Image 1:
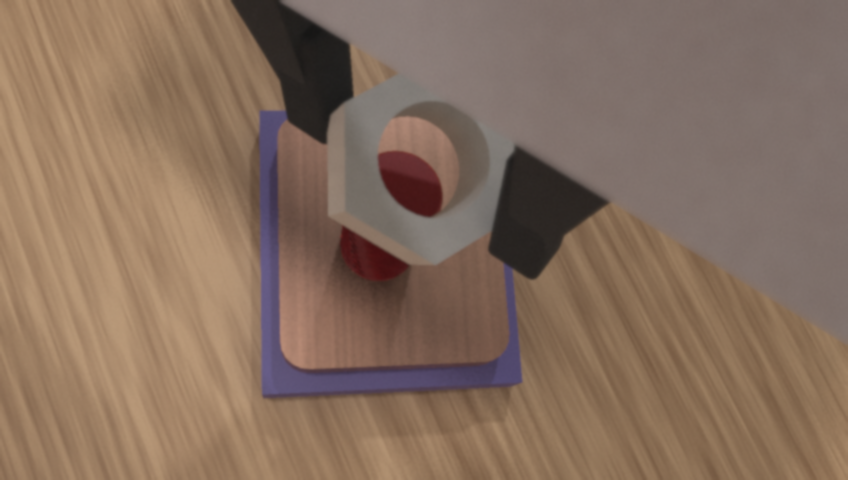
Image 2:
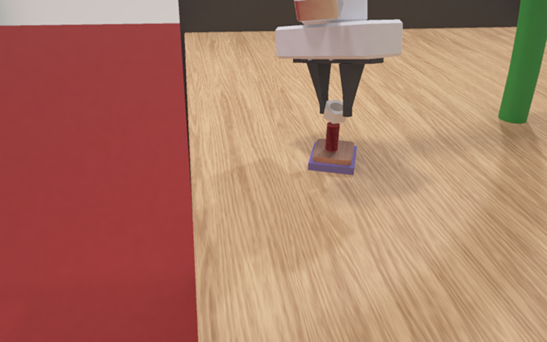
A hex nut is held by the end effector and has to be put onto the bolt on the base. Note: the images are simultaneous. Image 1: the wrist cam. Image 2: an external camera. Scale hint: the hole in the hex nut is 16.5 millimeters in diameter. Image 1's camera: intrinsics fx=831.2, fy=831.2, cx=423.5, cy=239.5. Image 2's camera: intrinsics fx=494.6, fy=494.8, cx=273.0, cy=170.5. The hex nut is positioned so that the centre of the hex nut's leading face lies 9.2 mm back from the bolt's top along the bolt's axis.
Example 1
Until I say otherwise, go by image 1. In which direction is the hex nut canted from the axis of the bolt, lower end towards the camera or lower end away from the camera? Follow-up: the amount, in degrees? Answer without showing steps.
10° away
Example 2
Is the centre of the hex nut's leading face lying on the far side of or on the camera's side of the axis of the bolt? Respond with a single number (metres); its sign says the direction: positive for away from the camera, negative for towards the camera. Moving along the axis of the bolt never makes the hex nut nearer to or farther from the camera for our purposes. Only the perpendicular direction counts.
0.0009
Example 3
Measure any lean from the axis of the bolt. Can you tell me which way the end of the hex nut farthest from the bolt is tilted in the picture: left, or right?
Right
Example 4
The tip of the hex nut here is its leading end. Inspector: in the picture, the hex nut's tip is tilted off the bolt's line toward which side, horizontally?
Left
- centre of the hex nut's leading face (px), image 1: (408, 169)
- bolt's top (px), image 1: (397, 192)
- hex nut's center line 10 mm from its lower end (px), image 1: (427, 162)
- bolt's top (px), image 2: (333, 123)
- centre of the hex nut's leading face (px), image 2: (334, 116)
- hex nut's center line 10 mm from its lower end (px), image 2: (336, 109)
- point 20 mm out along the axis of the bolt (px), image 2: (334, 107)
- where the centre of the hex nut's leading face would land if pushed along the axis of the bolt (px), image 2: (334, 123)
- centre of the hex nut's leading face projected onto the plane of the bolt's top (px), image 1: (401, 188)
